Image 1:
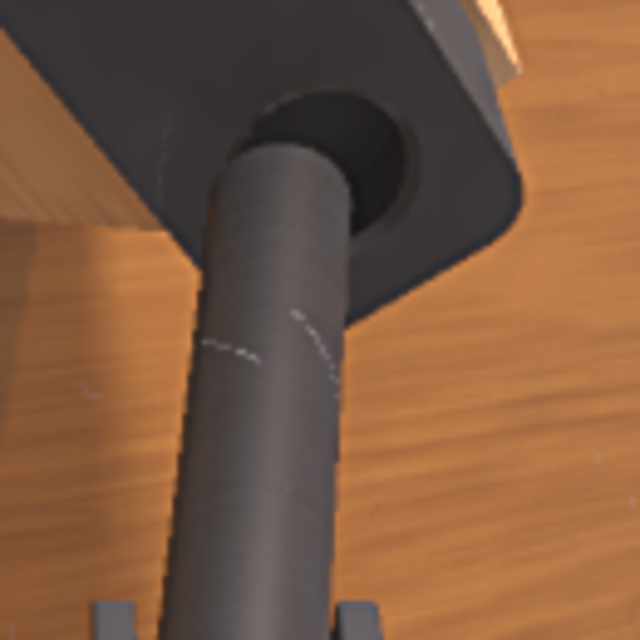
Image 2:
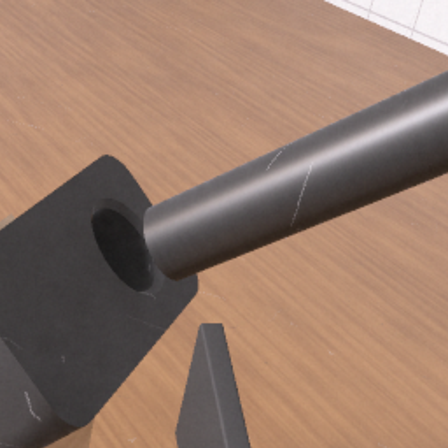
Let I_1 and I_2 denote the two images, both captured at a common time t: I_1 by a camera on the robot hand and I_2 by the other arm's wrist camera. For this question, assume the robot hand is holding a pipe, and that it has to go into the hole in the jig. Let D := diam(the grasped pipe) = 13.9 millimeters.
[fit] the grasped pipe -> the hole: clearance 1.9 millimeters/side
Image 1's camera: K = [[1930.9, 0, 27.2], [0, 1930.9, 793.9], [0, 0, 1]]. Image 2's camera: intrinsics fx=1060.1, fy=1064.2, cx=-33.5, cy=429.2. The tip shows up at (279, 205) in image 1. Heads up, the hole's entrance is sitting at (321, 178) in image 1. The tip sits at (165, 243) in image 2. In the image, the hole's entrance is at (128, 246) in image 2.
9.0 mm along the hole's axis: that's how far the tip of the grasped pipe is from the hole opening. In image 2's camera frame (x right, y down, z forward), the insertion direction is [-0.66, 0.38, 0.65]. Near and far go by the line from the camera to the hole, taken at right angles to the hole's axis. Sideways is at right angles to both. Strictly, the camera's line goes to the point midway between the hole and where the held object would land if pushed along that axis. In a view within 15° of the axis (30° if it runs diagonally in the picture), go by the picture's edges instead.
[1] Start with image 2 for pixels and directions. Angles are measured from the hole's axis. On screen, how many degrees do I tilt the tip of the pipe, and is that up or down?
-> 8.6°, down
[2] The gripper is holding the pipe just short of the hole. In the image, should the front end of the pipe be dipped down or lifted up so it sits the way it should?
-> down
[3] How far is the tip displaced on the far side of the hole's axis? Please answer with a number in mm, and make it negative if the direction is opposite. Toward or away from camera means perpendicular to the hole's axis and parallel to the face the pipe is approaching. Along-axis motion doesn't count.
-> -5
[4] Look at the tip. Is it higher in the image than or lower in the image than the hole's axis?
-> lower
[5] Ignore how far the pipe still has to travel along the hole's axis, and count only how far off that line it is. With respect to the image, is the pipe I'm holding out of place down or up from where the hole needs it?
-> down
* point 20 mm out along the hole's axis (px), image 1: (342, 293)
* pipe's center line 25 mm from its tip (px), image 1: (265, 376)
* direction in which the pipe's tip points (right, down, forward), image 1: [0.13, -0.80, 0.59]
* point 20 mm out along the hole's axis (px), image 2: (216, 188)
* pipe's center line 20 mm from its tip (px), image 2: (268, 199)
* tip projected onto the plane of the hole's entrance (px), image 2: (127, 268)
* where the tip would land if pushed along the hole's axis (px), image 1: (271, 156)
